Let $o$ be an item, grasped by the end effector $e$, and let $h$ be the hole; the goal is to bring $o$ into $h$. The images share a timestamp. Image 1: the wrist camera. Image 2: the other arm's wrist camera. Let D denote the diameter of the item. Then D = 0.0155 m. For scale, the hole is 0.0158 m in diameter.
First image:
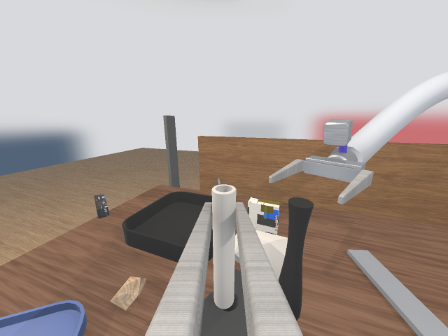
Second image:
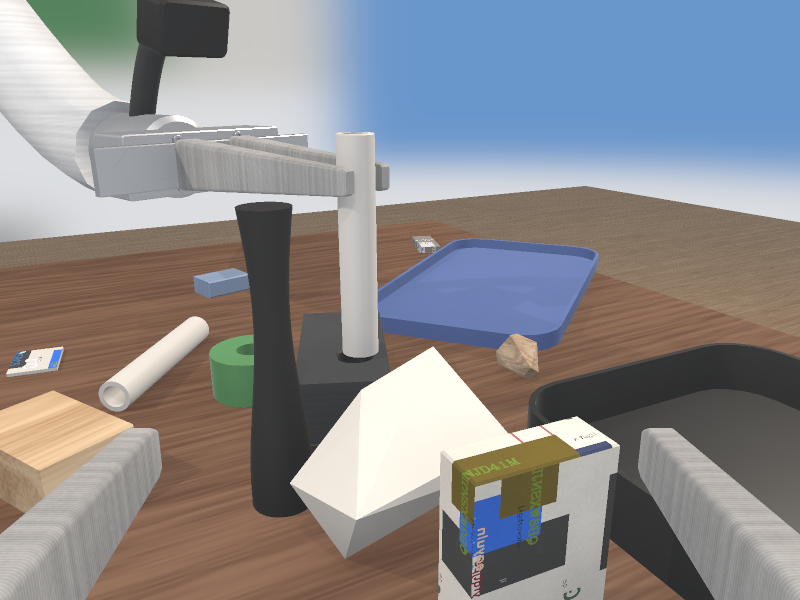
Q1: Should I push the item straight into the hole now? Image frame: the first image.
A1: No. Move the item 3 mm to the right. Then guide it straight in.
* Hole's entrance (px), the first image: [228, 299]
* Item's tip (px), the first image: [224, 298]
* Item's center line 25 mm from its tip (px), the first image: [224, 272]
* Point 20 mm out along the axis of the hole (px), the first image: [228, 279]
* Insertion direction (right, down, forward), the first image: [0.00, 0.96, 0.27]
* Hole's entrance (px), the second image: [355, 355]
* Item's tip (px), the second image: [360, 350]
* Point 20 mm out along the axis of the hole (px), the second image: [353, 311]
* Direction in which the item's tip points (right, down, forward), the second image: [0.01, 0.95, 0.31]
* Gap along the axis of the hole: 1 mm
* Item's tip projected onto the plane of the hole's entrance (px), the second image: [360, 353]
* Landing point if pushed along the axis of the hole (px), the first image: [224, 299]

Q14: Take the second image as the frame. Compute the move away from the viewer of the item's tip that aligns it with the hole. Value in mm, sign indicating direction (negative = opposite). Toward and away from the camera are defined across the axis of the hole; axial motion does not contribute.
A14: -2

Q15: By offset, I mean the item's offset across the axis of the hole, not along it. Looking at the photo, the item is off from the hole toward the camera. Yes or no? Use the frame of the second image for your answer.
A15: No
